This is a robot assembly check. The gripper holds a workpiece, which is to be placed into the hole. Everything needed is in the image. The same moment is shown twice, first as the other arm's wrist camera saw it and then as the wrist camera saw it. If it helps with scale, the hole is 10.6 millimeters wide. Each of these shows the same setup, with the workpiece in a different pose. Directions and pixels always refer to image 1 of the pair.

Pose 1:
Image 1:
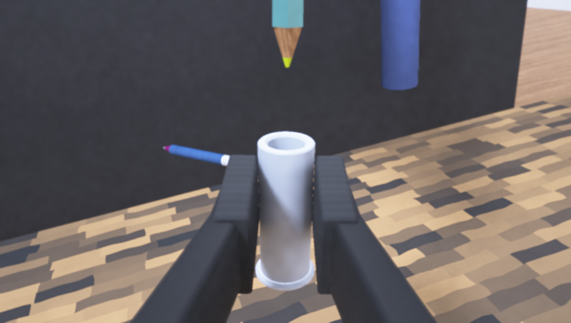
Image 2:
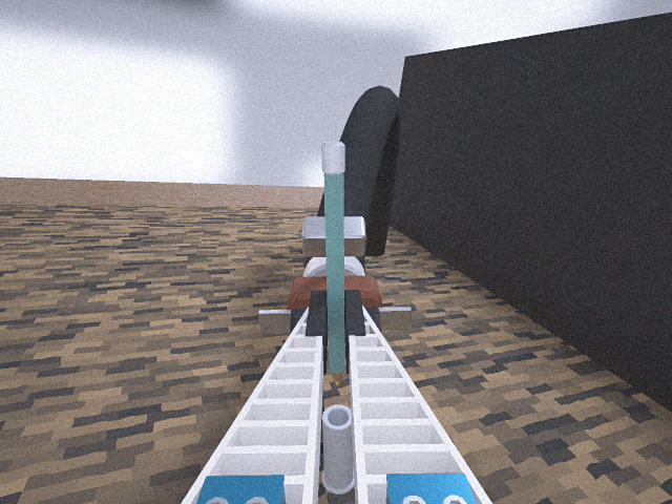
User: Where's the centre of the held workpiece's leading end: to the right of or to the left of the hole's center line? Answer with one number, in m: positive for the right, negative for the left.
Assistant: 0.0000
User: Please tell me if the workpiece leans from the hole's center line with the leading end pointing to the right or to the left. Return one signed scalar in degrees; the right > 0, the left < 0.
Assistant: 0
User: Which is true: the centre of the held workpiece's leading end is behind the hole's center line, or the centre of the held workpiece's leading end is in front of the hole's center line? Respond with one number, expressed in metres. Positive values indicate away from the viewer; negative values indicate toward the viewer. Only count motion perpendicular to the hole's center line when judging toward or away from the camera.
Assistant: +0.0006
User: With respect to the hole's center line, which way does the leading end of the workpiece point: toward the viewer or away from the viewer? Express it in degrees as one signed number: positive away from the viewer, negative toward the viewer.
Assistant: 0

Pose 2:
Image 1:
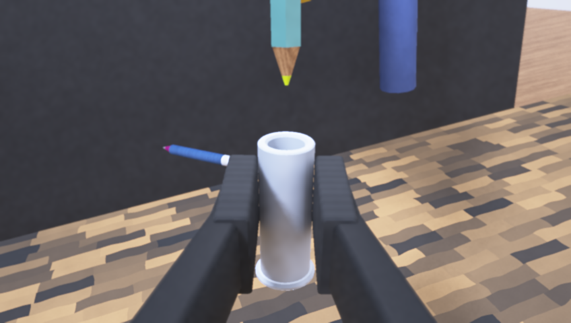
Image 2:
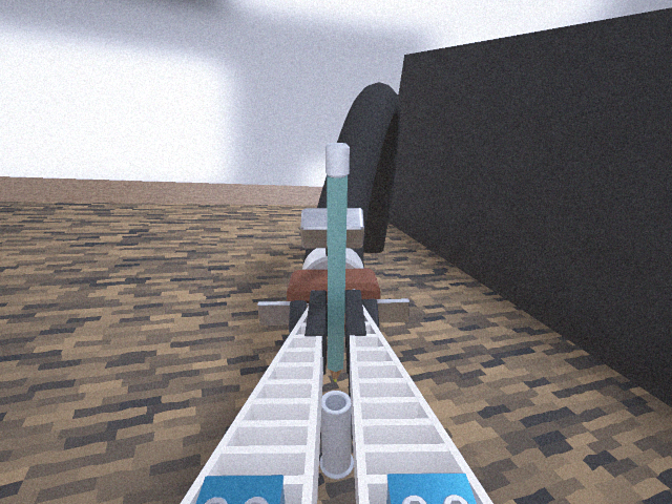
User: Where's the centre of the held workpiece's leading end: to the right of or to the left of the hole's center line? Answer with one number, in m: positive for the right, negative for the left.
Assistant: -0.0001
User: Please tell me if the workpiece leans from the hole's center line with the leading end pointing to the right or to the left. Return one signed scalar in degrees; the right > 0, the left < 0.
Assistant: +1
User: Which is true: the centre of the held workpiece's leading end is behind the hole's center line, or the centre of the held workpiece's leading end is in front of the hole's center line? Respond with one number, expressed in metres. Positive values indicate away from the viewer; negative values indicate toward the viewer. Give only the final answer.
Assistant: +0.0028
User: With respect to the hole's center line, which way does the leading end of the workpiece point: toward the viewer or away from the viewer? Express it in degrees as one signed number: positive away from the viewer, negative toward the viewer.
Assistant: -3

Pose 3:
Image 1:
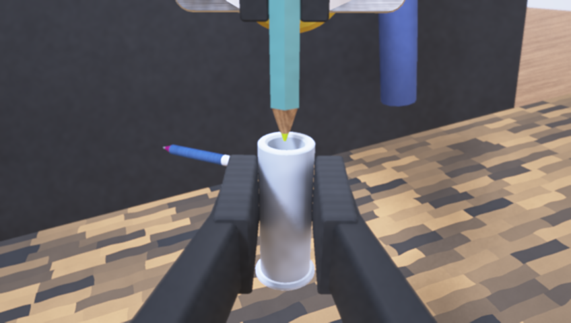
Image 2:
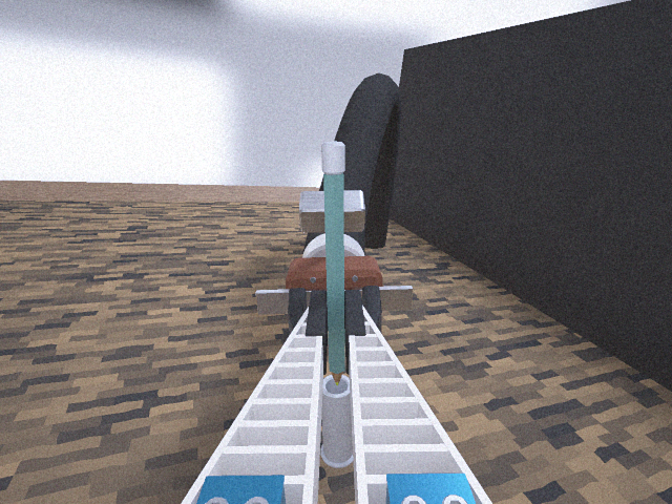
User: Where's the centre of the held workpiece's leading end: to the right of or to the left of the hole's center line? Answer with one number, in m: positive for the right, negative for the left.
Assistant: -0.0004
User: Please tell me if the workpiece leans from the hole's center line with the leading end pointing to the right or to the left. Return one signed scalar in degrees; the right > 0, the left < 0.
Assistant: +1
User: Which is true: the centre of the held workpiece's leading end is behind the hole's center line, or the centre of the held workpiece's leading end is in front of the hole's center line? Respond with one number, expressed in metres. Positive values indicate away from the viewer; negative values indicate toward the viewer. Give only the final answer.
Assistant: +0.0003
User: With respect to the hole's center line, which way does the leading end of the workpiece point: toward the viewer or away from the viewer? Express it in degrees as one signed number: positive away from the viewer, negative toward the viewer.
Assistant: 0

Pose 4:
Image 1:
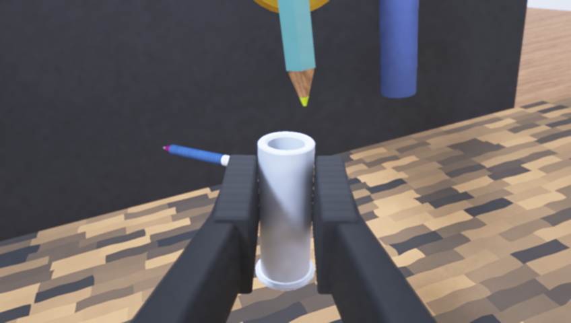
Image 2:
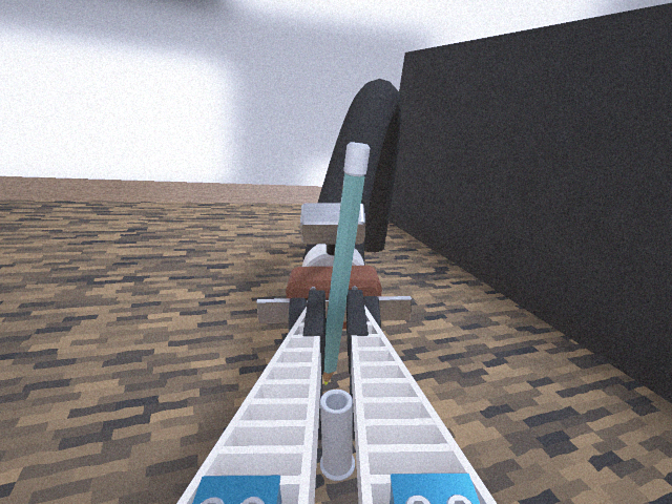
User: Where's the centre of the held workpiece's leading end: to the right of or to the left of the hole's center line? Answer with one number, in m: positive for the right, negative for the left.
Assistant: +0.0048
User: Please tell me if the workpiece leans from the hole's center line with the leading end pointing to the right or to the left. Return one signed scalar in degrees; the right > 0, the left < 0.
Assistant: +8
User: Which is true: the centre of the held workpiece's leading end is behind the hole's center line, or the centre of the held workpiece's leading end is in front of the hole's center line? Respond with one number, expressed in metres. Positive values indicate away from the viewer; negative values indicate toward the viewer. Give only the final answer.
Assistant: +0.0003
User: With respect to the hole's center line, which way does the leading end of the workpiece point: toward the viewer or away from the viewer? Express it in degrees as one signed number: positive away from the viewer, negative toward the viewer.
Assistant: 0

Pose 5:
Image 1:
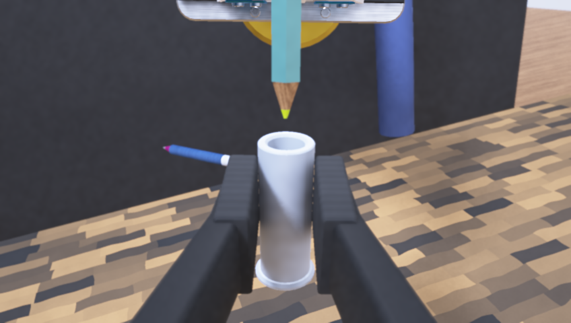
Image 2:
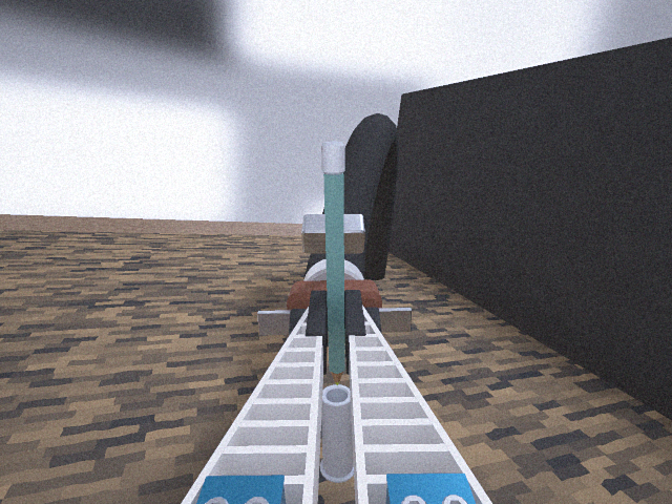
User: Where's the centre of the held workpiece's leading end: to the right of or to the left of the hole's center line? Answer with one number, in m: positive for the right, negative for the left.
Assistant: -0.0003
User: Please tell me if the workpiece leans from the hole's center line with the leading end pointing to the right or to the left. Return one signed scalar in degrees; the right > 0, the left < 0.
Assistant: 0
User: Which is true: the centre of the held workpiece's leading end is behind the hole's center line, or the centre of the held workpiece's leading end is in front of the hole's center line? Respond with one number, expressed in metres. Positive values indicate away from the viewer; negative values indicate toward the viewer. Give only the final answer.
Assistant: +0.0015
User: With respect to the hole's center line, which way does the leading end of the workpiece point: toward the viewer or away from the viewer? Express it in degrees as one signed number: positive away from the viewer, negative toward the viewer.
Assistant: -6
